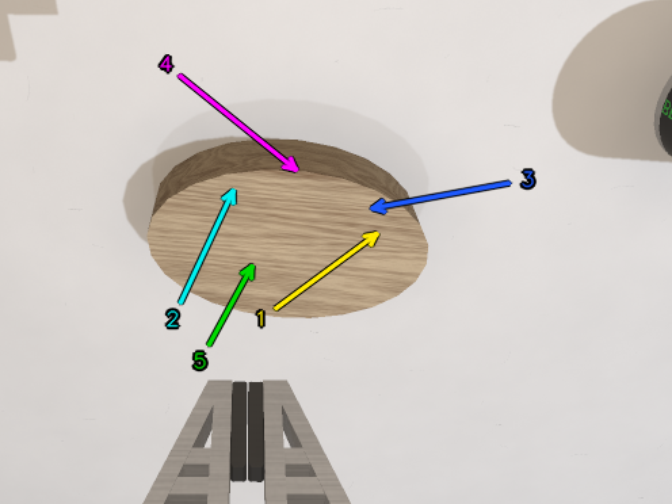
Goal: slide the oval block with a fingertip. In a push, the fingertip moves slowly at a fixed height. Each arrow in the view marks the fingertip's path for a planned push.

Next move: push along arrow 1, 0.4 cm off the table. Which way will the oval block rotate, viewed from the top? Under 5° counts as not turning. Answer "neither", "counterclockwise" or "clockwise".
counterclockwise
